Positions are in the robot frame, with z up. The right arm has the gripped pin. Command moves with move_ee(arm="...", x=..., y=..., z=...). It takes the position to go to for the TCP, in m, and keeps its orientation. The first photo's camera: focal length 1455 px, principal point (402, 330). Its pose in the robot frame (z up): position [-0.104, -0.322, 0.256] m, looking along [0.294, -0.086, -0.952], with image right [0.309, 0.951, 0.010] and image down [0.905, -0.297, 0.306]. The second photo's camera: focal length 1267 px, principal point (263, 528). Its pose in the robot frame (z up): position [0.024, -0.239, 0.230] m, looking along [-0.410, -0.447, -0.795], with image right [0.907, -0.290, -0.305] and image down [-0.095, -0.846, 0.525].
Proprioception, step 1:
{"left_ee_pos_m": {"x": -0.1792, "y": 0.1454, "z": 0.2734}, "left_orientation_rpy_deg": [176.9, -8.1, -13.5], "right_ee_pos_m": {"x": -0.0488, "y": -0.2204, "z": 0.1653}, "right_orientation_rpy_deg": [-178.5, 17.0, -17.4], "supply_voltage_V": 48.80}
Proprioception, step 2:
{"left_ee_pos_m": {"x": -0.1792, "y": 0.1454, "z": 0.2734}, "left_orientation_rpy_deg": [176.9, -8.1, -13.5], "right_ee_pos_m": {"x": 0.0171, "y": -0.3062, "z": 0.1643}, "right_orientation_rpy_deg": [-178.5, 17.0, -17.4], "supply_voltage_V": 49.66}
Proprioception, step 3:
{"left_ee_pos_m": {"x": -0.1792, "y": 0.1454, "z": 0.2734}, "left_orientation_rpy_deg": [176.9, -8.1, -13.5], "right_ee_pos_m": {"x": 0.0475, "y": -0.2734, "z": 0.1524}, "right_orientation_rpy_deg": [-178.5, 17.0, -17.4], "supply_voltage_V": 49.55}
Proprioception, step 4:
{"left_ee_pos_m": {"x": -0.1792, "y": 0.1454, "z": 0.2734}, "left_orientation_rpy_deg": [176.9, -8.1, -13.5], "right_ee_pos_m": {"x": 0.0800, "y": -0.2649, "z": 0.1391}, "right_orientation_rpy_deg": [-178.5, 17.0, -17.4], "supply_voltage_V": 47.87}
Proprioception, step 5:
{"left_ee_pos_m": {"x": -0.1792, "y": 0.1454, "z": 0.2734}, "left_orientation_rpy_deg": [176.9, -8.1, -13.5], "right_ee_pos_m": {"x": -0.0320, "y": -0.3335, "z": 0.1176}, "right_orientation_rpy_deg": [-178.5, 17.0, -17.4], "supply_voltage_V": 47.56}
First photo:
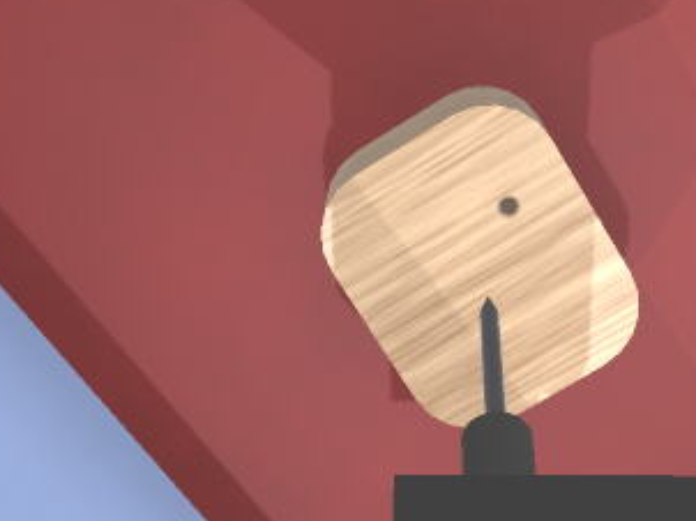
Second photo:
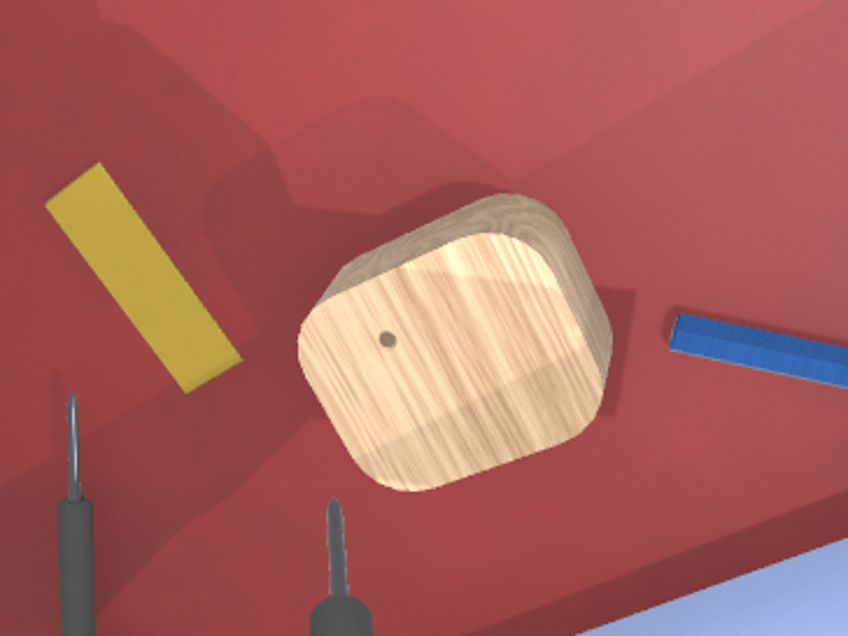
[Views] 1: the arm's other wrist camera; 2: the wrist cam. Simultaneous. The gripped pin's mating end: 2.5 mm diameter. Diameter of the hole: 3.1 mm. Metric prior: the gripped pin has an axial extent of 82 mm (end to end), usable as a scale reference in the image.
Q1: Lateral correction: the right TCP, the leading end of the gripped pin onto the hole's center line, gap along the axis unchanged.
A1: move_ee(arm="right", x=-0.0323, y=-0.3267, z=0.1176)
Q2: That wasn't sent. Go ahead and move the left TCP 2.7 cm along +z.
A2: move_ee(arm="left", x=-0.1792, y=0.1454, z=0.3004)
